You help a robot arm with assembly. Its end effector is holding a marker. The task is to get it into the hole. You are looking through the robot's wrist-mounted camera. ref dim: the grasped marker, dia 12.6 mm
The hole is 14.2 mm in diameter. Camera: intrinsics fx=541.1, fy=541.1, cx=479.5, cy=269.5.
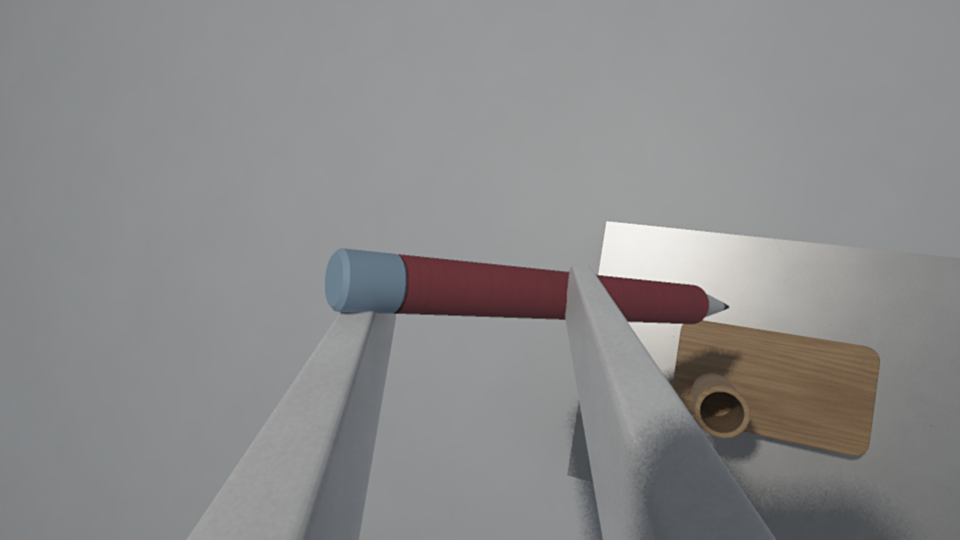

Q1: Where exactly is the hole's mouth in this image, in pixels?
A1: (721, 412)

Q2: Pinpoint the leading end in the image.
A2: (727, 307)

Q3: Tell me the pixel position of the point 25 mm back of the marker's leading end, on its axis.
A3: (681, 303)

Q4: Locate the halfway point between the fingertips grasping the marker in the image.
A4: (480, 289)

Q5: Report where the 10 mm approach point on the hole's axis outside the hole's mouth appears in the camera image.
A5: (723, 416)

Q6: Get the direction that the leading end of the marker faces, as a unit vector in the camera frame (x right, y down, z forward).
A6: [0.83, 0.08, 0.56]

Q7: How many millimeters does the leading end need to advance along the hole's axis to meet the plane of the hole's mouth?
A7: Unclear when looking along the axis: roughly 0 to 19 mm. A look from the side would settle it.

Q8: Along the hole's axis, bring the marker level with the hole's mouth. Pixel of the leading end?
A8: (725, 308)

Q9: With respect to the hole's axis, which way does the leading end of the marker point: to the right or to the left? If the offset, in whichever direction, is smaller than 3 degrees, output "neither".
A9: Right

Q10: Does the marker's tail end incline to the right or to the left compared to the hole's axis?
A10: Left

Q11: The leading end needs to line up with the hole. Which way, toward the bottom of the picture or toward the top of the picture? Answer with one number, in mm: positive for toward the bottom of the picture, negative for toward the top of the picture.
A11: 36

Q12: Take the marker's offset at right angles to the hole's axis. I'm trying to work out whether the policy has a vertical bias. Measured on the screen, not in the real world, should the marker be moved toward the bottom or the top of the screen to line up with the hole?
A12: Bottom

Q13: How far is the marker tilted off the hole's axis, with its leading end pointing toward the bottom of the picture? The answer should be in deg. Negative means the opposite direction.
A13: 0.8

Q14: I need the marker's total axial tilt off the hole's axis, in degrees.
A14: 35.3 degrees
